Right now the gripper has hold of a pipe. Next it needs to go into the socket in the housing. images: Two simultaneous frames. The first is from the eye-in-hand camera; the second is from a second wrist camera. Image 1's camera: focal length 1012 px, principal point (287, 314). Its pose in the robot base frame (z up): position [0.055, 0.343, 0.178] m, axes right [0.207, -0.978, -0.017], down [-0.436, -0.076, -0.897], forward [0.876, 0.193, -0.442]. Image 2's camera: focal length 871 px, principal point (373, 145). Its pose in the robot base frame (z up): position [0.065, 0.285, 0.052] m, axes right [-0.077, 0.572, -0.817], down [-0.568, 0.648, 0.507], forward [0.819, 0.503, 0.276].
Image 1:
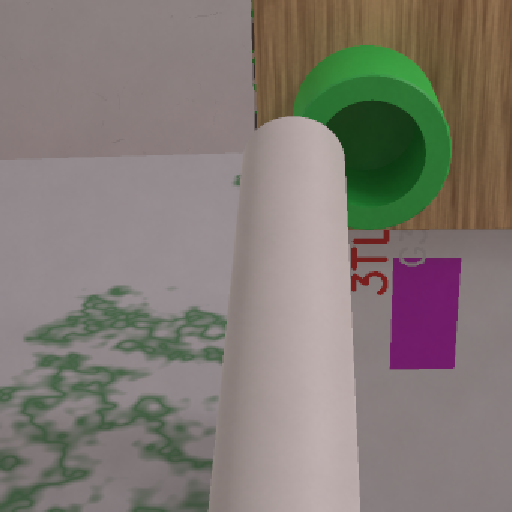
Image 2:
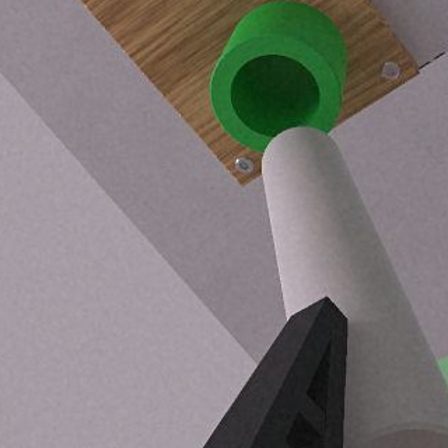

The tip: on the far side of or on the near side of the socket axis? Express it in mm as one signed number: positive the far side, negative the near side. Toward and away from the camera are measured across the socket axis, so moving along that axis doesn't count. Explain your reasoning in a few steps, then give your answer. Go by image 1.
Image 1: tip at (293, 161), socket at (370, 155)
Image 2: tip at (302, 165), socket at (275, 96)
Let g be the gap along the axis, d the offset away from image 1's camera, and s the offset to the right in image 1
s ≈ -14.3 mm
In image 1 it looks -1.1 mm out along the axis: 0.3 g + 0.95 d + 0.12 s = -1.1
In image 2 it looks 12.9 mm out along the axis: 0.41 g - 0.77 d - 0.49 s = 12.9
Solving: g = 9.8 mm, d = -2.4 mm
Answer: -2.4

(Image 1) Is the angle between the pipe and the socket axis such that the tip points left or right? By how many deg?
0°

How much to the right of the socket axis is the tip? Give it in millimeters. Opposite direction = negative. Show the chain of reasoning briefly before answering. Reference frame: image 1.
Tip at (293, 161), socket at (370, 155)
Gap along the axis ≈ 9.6 mm
Pushed straight in, it lands at (294, 146)
Its miss has a component of 75.6 px left
Scale that way ≈ 5.3 px/mm
Offset = 75.6 / 5.3 = 14.3 mm
Answer: -14.3

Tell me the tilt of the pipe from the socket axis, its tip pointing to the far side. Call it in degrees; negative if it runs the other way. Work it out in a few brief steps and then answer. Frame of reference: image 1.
If it were straight, the pipe would be seen about 18° from end-on
It's seen about 32° from end-on
Its back end leans 32 - 18 = 14° to the far side, so its tip points to the near side
Answer: -14
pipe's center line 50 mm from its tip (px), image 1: (288, 351)
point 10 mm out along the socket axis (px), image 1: (373, 172)
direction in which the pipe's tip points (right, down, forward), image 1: [0.02, -0.65, 0.76]
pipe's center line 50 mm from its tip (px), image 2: (330, 257)
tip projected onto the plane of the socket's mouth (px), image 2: (306, 146)
